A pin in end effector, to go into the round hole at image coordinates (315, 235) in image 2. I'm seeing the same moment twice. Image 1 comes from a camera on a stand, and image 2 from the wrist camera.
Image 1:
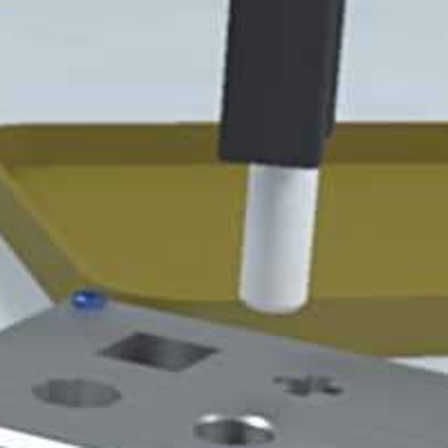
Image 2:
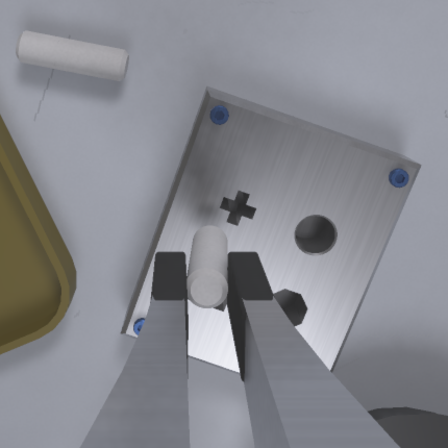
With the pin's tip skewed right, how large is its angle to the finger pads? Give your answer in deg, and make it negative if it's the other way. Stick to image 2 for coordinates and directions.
+4.8
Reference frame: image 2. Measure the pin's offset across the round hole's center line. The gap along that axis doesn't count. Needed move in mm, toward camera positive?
-10.9 mm
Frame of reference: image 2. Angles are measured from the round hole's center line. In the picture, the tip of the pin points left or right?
right
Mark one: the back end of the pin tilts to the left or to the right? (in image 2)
left
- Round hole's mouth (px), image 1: (233, 430)
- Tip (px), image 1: (271, 306)
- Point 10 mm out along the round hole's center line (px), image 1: (239, 360)
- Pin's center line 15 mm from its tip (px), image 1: (280, 204)
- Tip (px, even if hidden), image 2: (210, 240)
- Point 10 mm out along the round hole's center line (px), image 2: (323, 247)
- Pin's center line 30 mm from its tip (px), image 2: (206, 285)
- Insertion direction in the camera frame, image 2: [0.04, -0.16, 0.99]
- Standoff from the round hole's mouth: 8.7 mm
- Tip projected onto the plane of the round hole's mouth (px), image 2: (209, 230)
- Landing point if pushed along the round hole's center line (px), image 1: (266, 363)
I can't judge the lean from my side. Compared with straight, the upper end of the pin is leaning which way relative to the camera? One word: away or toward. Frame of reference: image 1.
away
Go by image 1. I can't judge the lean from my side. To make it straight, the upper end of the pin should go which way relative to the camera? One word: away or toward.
toward
